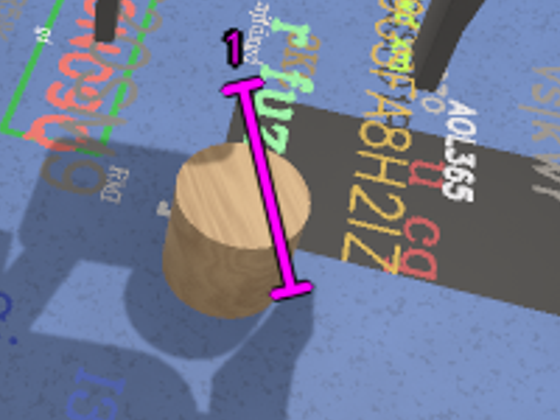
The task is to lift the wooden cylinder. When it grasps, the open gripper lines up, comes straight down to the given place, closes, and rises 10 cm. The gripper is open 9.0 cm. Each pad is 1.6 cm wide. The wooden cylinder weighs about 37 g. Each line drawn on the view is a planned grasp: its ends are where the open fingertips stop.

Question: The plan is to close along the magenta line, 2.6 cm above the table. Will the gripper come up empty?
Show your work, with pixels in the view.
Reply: Open fingertips: (242, 86) and (291, 290)
Way in: clear.
The fingers overlap it by 1.6 cm from their tips.
Width at the pads: 3.9 cm
Once gripped, the pads press on it about 20° from head-on.
Weight: about 37 g
Center of mass: (232, 231), 1.5 cm horizontally from the middle of where it's gripped
The pads can hold that.
Answer: No
